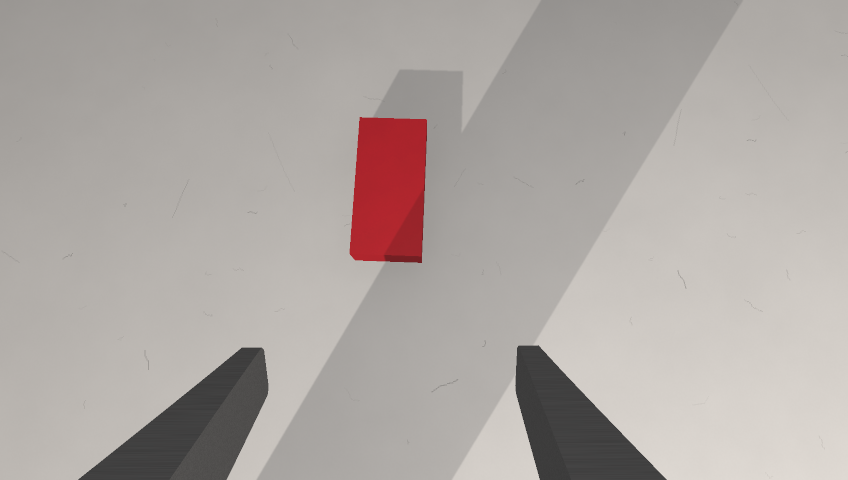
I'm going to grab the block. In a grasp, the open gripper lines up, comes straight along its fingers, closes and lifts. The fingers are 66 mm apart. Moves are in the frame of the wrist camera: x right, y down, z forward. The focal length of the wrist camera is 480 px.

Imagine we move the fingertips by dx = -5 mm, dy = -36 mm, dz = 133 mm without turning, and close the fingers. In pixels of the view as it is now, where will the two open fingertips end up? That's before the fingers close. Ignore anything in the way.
(338, 237) and (460, 235)

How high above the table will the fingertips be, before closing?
10 mm

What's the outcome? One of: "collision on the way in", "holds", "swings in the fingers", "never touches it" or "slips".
holds
